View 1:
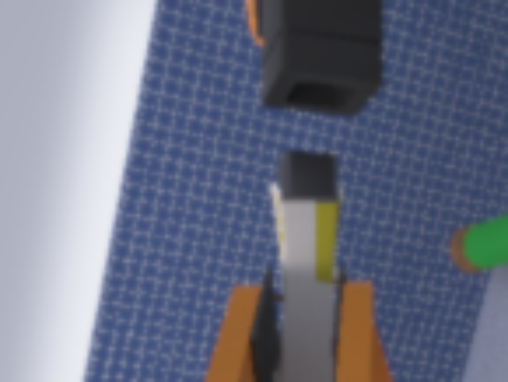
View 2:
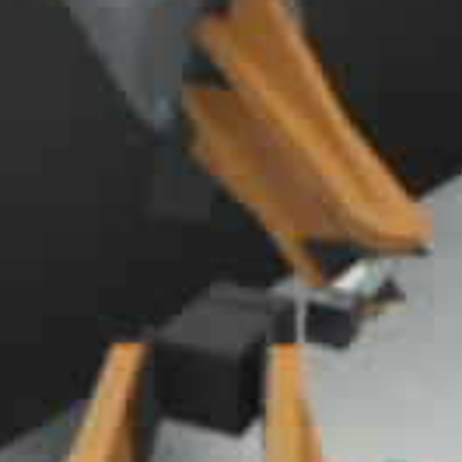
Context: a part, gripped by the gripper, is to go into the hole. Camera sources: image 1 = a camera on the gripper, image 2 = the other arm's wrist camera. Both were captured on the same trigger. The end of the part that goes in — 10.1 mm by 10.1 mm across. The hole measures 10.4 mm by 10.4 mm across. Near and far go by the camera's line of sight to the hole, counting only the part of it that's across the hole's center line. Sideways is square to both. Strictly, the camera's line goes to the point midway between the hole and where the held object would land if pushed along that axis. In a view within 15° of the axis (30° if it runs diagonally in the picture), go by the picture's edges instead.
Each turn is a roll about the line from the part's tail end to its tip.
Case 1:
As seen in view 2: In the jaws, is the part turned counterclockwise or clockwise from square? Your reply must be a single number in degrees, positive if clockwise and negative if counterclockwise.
-14.8
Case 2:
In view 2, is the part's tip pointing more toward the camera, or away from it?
Toward
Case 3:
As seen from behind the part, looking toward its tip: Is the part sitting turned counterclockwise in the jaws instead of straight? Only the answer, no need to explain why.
No
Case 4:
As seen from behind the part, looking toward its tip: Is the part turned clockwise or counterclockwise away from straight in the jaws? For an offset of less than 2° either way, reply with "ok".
Clockwise
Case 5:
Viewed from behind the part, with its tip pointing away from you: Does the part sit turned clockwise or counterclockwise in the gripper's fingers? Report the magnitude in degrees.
Clockwise, 14.8°
